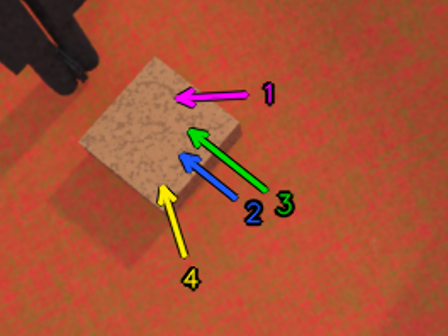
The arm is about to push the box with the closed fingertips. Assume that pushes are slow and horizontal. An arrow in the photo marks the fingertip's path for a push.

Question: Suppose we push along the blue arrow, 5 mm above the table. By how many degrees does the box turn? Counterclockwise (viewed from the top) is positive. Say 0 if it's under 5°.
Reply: 0
